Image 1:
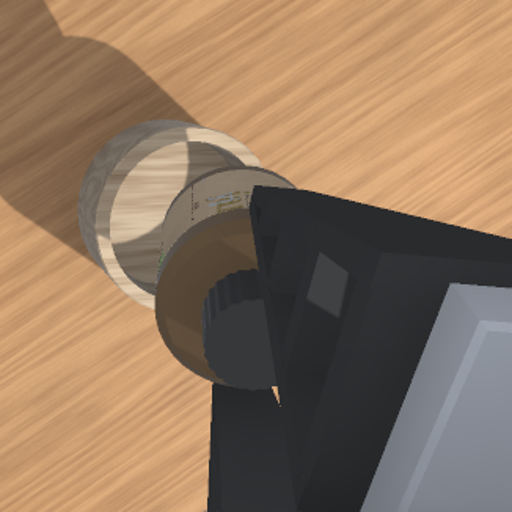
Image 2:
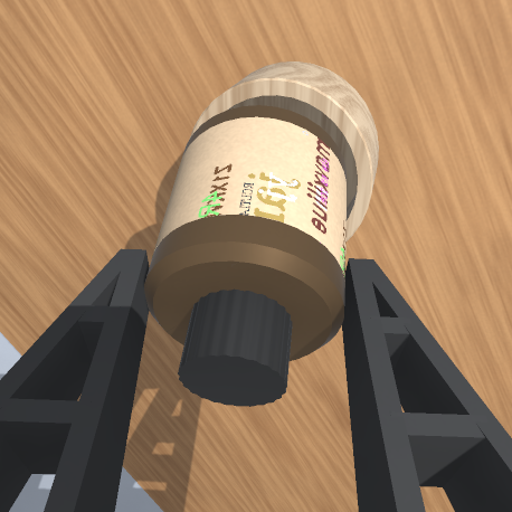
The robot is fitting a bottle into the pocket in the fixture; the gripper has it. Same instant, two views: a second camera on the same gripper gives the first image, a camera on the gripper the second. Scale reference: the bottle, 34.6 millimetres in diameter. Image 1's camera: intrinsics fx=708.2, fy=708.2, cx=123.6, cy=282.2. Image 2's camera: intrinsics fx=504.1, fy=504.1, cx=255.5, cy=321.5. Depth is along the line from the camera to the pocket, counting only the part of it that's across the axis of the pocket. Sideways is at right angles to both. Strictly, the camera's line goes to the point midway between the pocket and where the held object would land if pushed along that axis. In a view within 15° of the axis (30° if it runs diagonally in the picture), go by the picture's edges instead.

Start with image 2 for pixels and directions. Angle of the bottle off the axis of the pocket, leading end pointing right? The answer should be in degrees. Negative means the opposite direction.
-7

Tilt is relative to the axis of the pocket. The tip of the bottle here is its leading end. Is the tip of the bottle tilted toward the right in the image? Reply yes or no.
no

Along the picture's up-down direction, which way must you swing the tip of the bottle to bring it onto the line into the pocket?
Downward

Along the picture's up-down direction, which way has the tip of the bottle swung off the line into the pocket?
Upward

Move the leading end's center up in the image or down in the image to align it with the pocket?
Down

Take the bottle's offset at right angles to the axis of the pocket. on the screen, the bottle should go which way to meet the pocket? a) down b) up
a

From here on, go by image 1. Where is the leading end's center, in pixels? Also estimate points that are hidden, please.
(237, 236)

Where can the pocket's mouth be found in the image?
(188, 223)

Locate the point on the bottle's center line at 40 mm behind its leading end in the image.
(251, 318)

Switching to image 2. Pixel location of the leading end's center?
(264, 174)

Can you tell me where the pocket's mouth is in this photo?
(274, 182)

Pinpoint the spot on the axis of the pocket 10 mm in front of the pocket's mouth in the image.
(265, 198)

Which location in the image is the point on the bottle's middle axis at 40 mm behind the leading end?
(240, 331)

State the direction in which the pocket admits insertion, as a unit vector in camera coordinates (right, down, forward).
[0.25, -0.57, 0.78]

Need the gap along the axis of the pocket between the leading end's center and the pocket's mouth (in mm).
13.5 mm

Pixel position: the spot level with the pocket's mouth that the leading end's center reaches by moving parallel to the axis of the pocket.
(278, 154)

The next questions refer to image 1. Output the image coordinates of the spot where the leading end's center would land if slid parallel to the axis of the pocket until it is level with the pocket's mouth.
(214, 224)
